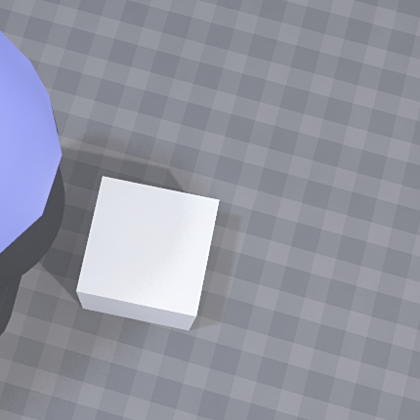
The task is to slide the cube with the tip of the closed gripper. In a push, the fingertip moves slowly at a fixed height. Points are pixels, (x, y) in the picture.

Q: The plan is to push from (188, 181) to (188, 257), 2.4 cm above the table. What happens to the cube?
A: It slides, and turns clockwise by about 35° (seen from above).

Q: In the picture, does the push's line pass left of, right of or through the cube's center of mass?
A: Right of it

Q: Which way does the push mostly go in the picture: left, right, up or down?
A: down
